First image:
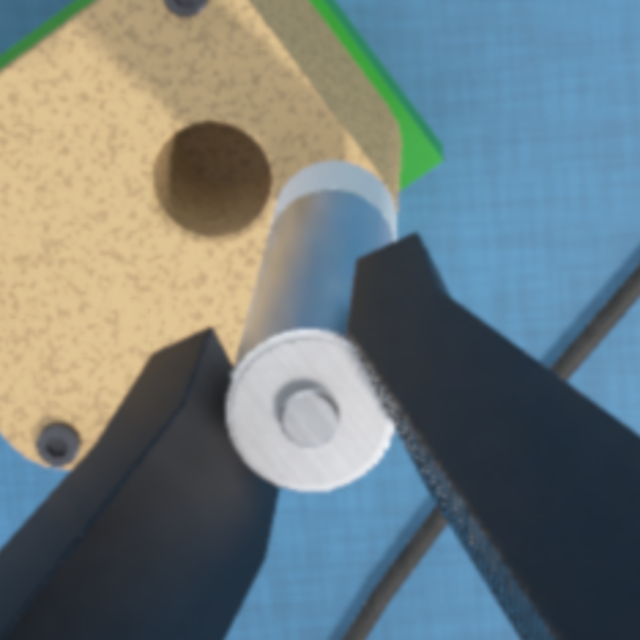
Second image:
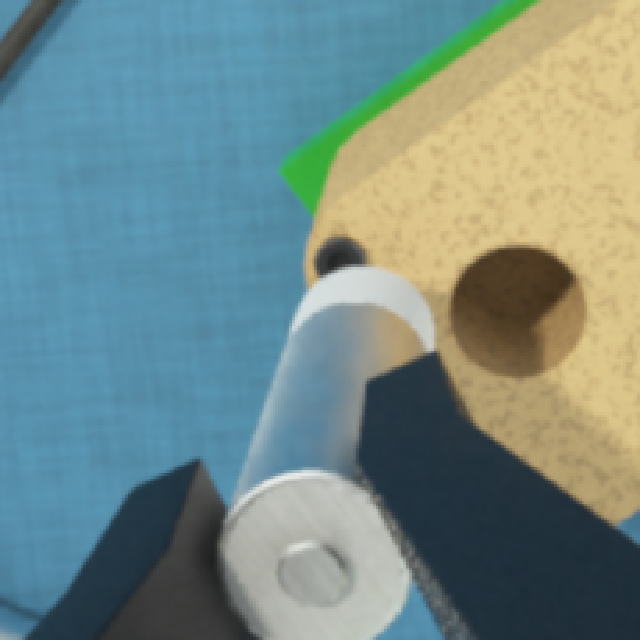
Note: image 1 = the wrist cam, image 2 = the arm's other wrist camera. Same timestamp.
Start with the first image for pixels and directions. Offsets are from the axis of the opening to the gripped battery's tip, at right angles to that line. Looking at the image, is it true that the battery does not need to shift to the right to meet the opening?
Yes
